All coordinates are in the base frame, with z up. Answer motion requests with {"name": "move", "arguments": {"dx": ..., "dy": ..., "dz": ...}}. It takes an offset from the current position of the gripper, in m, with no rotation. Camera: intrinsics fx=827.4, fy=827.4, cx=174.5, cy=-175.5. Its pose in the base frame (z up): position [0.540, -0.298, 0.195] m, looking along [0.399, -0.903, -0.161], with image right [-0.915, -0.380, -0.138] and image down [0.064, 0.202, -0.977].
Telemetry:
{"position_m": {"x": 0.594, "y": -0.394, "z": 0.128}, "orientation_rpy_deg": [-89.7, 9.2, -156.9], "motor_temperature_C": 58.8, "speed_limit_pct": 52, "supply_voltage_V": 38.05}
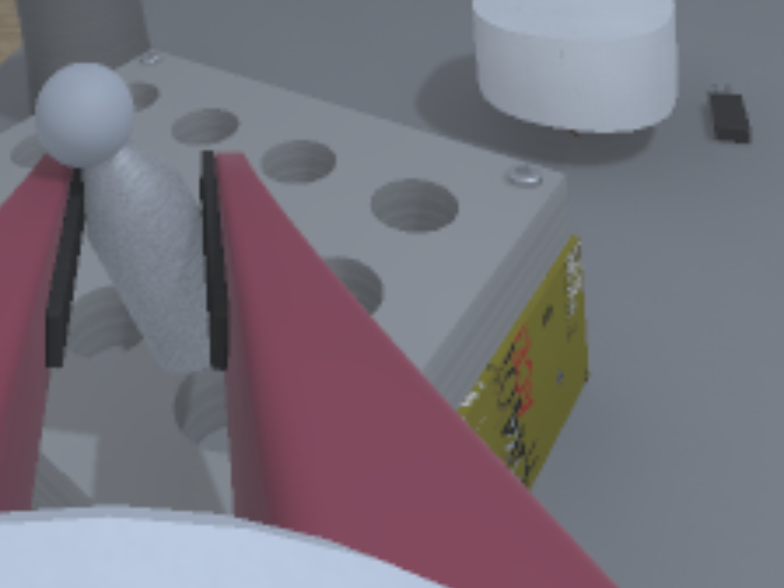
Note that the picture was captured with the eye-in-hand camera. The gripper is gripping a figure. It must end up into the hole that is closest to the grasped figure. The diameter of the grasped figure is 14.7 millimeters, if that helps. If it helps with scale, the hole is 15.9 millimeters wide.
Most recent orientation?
[-89.7, 9.2, -156.9]

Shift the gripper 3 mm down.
{"name": "move", "arguments": {"dx": 0.000, "dy": 0.000, "dz": -0.003}}

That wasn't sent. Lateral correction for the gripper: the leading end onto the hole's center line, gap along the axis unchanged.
{"name": "move", "arguments": {"dx": -0.002, "dy": -0.002, "dz": 0.000}}
